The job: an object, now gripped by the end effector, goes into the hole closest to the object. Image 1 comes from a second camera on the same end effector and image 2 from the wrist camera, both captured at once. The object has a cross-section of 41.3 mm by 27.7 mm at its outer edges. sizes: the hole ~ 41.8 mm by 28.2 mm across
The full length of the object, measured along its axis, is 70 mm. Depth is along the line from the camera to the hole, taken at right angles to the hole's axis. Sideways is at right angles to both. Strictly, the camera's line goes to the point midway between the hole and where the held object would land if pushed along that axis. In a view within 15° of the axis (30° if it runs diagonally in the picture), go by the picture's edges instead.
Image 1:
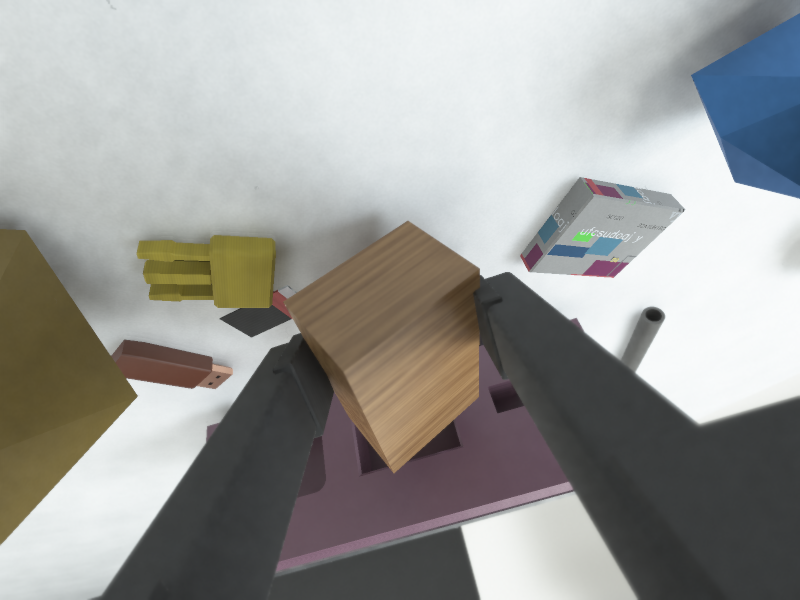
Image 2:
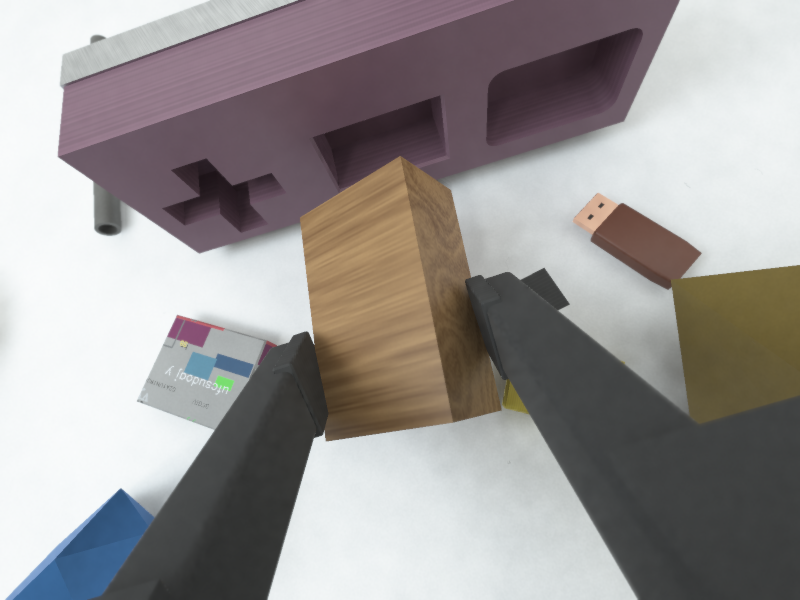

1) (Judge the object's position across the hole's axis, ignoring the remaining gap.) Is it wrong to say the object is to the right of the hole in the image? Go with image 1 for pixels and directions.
No
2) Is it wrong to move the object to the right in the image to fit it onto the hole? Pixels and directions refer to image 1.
Yes
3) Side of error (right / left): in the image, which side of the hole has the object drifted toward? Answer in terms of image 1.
Right
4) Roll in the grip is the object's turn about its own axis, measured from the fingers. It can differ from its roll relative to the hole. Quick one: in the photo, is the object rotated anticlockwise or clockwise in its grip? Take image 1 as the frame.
It's rotated anticlockwise in its grip.
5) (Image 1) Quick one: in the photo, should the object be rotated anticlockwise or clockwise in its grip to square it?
It should be rotated clockwise in its grip.
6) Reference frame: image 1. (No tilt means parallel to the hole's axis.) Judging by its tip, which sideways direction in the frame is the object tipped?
Left
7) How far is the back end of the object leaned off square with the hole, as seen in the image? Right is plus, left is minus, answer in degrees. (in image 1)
5.9°
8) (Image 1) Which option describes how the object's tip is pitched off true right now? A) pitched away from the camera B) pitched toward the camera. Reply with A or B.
B
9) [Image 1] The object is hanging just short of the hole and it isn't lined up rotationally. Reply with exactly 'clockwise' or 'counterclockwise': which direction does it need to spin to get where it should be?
clockwise
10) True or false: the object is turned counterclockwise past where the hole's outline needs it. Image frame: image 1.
True
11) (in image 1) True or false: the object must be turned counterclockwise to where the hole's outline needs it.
False
